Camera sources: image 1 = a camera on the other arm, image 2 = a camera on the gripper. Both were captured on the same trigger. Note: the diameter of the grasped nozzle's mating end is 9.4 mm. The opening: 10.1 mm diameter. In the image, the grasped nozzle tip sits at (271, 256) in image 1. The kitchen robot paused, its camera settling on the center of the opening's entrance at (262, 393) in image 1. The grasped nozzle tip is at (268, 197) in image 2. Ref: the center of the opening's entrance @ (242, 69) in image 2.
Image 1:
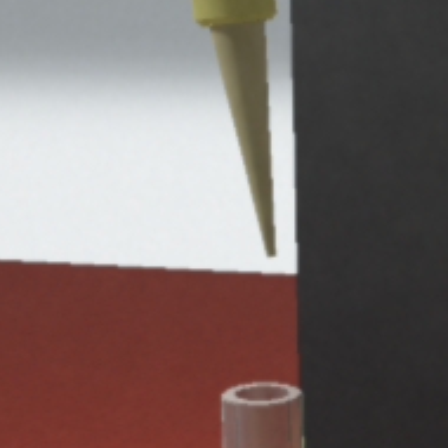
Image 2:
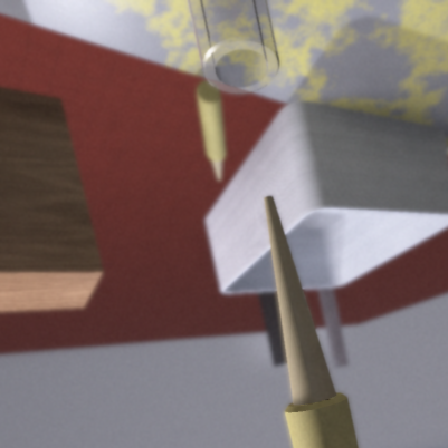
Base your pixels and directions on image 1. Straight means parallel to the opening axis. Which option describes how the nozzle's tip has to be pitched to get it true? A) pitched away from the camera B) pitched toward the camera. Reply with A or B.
B

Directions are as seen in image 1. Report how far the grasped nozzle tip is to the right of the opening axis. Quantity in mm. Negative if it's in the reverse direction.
2.4

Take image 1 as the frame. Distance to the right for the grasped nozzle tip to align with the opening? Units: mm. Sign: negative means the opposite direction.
-2.4

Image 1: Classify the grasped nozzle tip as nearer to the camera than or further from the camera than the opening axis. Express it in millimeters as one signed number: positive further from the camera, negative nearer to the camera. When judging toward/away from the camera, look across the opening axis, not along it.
0.8

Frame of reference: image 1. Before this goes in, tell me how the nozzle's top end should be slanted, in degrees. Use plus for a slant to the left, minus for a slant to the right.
-7°

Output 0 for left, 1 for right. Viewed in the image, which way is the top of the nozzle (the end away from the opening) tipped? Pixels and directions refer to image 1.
0
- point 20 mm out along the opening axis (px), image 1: (258, 286)
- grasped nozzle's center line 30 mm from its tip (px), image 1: (246, 84)
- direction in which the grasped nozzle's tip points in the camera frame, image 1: [0.10, 0.94, 0.32]
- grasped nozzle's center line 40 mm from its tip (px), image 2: (315, 399)
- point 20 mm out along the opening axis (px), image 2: (264, 175)
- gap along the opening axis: 25.2 mm
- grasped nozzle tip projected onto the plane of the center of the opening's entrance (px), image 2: (239, 59)
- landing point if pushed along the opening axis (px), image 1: (275, 391)
